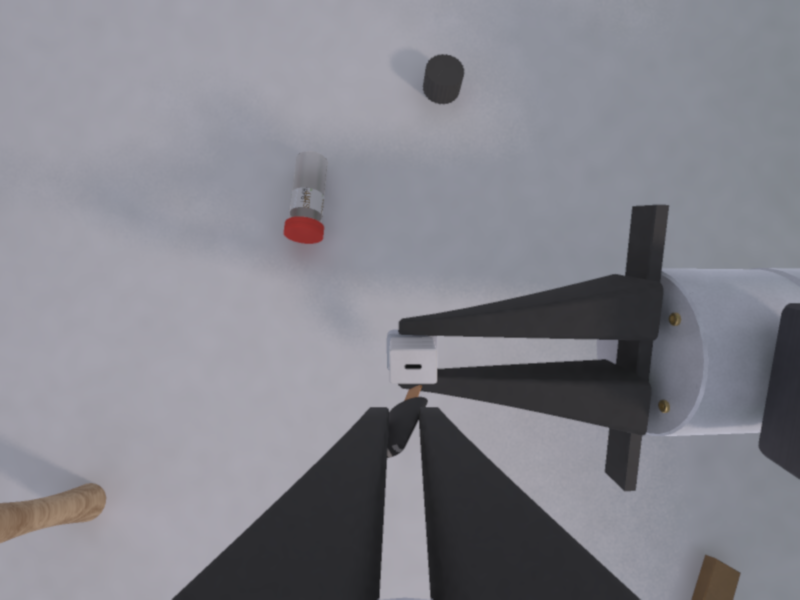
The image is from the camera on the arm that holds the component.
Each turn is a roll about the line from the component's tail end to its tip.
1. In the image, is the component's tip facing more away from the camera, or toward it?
Away
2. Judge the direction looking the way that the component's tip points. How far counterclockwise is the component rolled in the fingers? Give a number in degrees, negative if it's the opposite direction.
29
